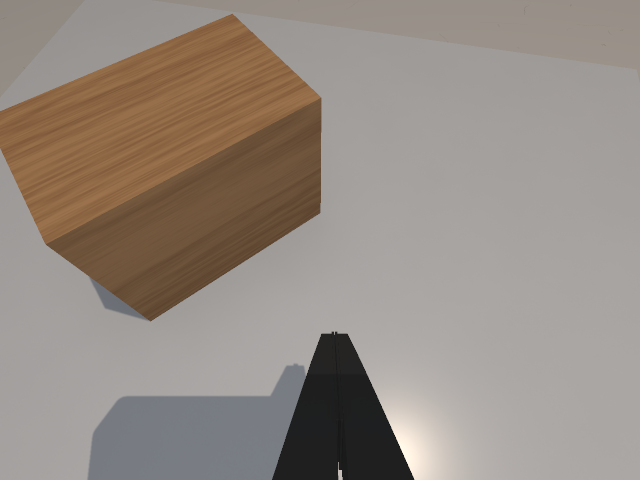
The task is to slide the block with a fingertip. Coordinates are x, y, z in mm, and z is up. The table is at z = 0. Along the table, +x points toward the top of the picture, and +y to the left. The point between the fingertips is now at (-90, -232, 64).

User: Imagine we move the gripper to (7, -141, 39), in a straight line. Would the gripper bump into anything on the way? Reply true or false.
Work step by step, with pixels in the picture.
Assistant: Path of the gripper's tip: (333, 352) to (129, 147)
Height above the table: 64 mm to 39 mm
After 69 mm, a finger hits the block at (193, 207).
Answer: true

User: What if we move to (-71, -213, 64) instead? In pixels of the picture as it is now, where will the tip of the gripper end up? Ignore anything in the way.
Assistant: (269, 288)

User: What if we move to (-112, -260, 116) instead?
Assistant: (551, 432)

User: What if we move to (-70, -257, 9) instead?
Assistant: (385, 331)

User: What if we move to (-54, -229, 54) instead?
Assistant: (321, 253)
